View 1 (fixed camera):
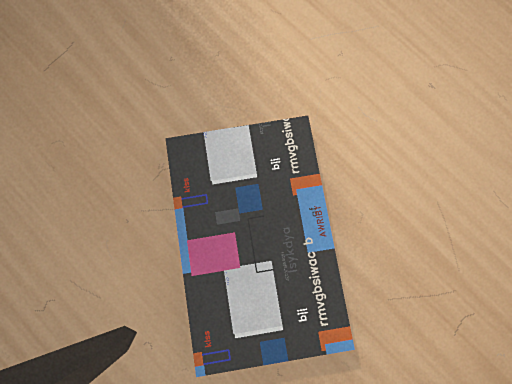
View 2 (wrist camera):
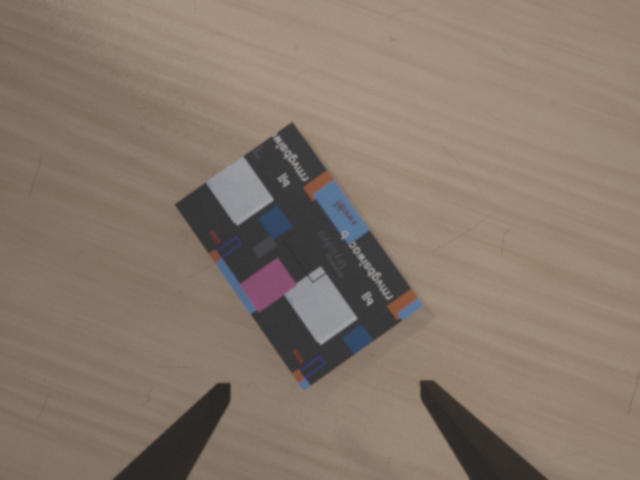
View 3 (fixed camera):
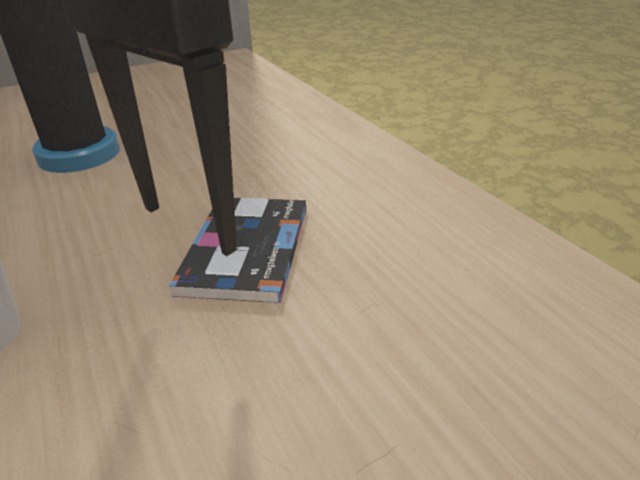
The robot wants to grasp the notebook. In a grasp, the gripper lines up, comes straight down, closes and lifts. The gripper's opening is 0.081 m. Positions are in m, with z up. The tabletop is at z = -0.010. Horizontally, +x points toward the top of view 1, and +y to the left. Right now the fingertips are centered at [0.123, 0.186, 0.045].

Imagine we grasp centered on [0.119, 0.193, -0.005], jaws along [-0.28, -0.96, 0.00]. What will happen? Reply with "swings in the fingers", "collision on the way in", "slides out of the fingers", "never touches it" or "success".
slides out of the fingers

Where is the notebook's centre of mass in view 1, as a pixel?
[255, 239]
